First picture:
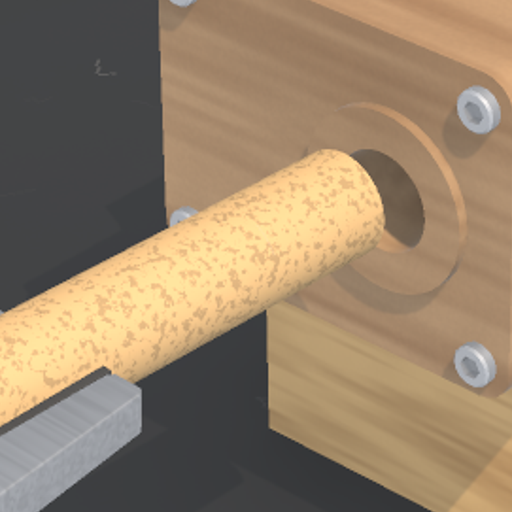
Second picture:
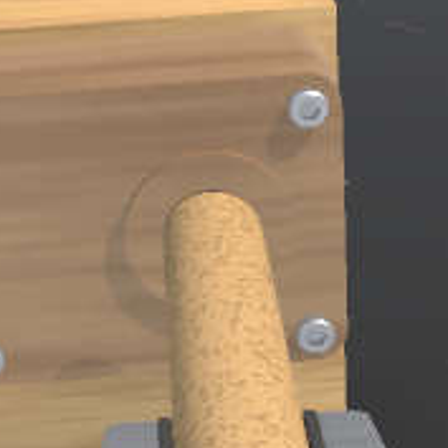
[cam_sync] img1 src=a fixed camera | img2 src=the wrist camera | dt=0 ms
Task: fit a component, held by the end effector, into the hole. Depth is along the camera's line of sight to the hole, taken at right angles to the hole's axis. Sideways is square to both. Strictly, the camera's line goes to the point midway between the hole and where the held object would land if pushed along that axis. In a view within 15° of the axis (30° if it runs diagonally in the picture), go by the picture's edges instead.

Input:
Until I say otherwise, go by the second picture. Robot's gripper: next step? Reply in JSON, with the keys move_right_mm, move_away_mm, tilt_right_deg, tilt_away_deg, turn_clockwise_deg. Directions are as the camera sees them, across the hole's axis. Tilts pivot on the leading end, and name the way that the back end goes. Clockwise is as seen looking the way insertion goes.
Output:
{"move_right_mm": -0.1, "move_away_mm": 3.5, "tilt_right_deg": 1, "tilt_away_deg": 2, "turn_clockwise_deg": 0}
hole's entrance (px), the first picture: (381, 201)
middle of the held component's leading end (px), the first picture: (341, 202)
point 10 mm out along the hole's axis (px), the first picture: (333, 230)
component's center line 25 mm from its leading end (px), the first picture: (213, 271)
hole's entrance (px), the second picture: (211, 234)
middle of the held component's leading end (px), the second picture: (212, 238)
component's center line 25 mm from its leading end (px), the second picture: (223, 316)
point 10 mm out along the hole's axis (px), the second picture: (215, 263)
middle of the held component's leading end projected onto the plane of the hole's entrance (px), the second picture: (209, 215)
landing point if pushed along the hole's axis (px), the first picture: (380, 179)
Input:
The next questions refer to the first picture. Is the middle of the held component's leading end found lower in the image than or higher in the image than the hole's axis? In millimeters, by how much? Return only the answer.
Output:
2.7 mm higher
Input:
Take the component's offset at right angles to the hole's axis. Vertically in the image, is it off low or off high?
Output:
High
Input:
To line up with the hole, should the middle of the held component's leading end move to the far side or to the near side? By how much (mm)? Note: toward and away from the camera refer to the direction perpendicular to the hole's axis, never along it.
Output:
2.2 mm to the far side
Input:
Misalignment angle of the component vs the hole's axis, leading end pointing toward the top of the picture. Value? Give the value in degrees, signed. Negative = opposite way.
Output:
-2
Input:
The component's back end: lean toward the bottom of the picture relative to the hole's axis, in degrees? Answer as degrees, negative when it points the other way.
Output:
-2
